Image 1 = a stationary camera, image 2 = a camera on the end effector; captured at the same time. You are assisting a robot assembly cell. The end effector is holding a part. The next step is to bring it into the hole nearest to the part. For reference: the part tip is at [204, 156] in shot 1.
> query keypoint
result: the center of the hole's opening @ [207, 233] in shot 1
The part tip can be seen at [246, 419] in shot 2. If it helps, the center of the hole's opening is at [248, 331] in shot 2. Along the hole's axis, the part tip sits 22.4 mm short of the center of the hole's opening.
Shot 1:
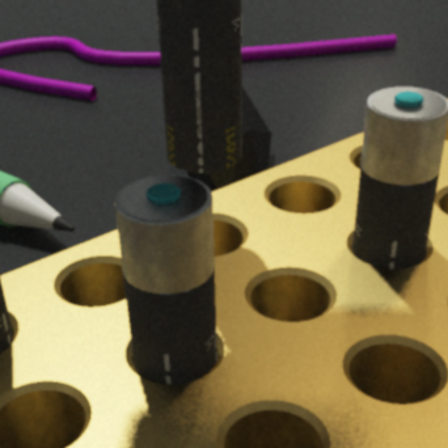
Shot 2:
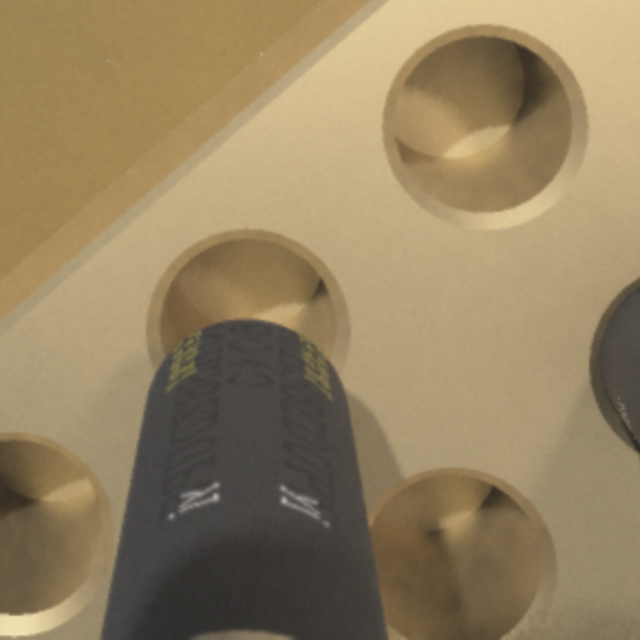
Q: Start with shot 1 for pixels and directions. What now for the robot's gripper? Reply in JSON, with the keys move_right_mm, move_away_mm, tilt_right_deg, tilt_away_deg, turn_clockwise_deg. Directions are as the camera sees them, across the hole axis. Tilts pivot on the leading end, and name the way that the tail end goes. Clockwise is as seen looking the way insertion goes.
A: {"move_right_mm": 0.0, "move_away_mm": 0.0, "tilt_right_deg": 0, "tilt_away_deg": 0, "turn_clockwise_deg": 0}
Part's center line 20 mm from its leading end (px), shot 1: [201, 76]
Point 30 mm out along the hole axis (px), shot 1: [203, 127]
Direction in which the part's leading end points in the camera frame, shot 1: [0.03, 0.78, 0.62]
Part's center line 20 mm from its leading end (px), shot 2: [245, 531]
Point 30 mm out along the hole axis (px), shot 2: [246, 457]
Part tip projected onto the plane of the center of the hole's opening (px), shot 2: [247, 331]
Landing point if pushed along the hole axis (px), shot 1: [207, 233]
